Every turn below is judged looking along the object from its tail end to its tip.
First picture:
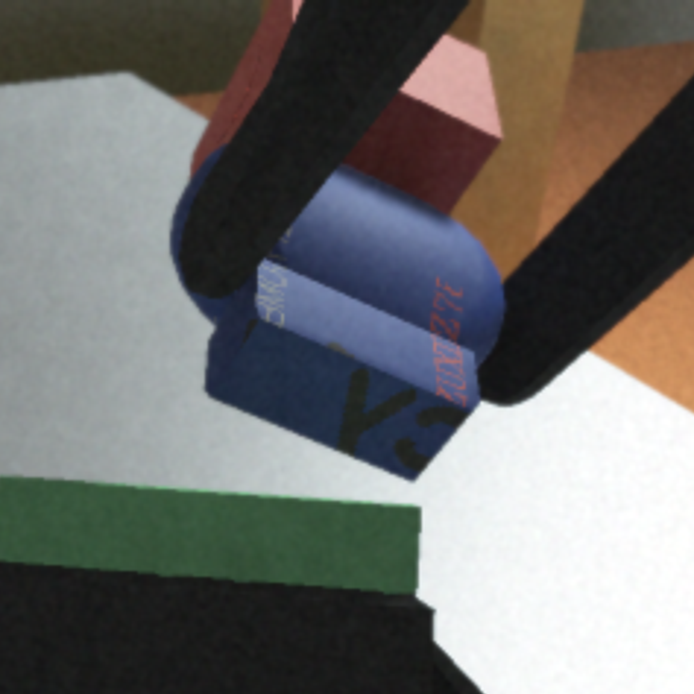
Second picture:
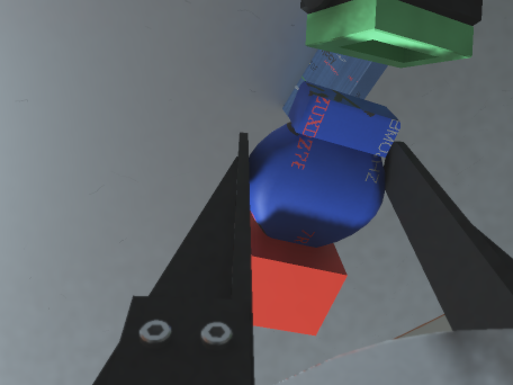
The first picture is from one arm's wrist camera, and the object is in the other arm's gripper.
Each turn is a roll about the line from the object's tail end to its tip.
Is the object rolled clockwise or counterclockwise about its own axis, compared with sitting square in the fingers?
Clockwise
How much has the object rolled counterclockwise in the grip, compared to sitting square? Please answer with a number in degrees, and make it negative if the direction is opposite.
-6
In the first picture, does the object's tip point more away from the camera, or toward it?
Toward
